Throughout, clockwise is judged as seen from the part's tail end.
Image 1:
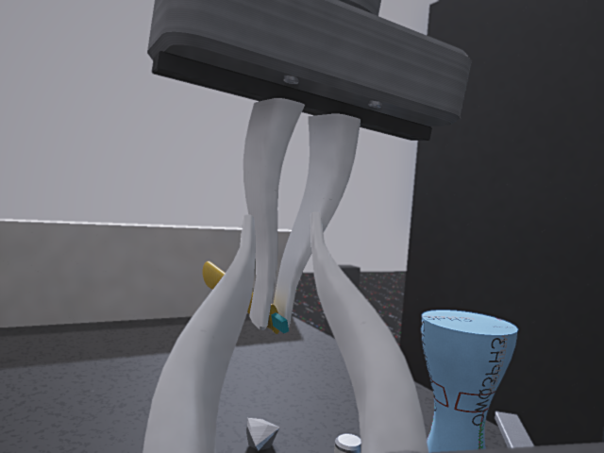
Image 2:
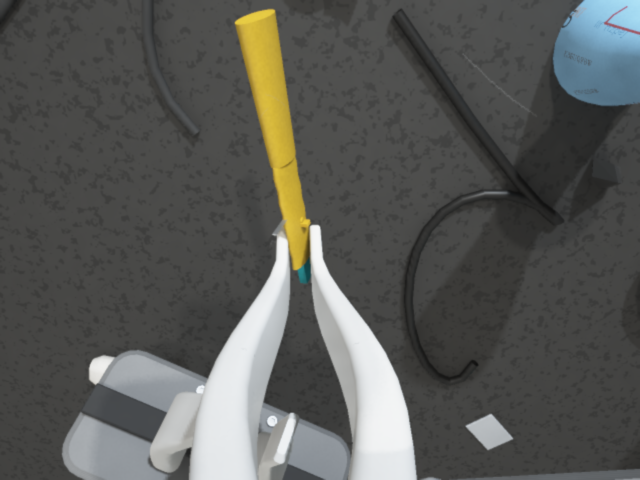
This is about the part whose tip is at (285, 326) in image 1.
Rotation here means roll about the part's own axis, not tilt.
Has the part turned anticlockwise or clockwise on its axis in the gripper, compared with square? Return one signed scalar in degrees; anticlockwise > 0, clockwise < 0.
-22
